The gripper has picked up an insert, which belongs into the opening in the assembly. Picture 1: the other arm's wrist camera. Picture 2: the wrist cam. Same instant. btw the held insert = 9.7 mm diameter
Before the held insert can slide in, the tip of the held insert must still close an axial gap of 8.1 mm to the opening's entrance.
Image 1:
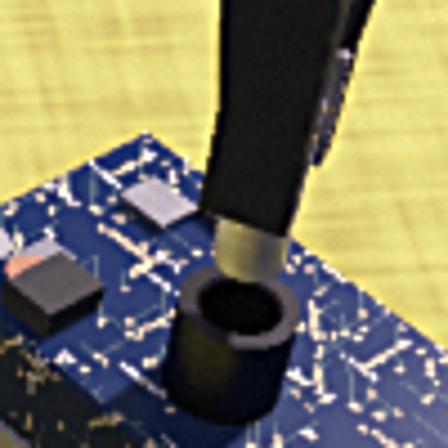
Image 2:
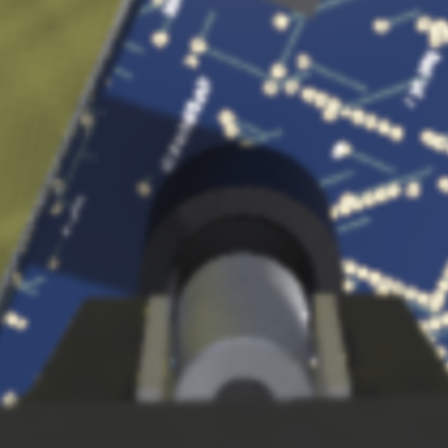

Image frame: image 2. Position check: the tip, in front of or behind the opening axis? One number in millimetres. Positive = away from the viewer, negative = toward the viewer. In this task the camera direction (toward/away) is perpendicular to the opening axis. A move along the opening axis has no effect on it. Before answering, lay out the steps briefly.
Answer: Image 2: tip at x=242, y=314, opening at x=241, y=286
Image 1: tip at x=248, y=257, opening at x=239, y=305
Let g be the gap along the axis, d the offset away from image 2's camera, and s the offset to the right in image 2
s ≈ 0.0 mm
In image 2 it looks 2.2 mm out along the axis: 0.32 g + 0.95 d = 2.2
In image 1 it looks 6.2 mm out along the axis: 0.77 g - 0.1 d + 0.63 s = 6.2
Solving: g = 8.0 mm, d = -0.4 mm
So: -0.4
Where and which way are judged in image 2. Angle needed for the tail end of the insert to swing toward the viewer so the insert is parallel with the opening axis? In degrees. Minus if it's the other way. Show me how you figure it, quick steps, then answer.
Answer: If it were straight, the insert would be seen about 19° from end-on
It's seen about 19° from end-on
Its tail end leans 19 - 19 = 0°
So: 0
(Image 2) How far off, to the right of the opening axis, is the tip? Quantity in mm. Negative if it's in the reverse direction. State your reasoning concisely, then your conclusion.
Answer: Tip at x=242, y=314, opening at x=241, y=286
Gap along the axis ≈ 8.1 mm
Pushed straight in, it lands at x=241, y=281
Its miss has a component of 0.0 px to the left
Scale that way ≈ 12.48 px/mm
Offset = 0.0 / 12.48 = 0.0 mm
So: 0.0
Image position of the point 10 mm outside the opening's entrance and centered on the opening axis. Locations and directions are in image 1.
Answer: x=254, y=247
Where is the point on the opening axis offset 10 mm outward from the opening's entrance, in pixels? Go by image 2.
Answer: x=242, y=328
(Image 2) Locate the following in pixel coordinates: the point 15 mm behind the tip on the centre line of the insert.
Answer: x=243, y=387
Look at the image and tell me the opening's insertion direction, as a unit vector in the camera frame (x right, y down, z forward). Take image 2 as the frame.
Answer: [0.00, -0.28, 0.96]
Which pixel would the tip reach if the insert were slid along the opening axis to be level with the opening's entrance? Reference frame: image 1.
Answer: x=236, y=304
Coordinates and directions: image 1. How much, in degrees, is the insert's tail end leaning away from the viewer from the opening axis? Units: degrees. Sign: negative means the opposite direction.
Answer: 0
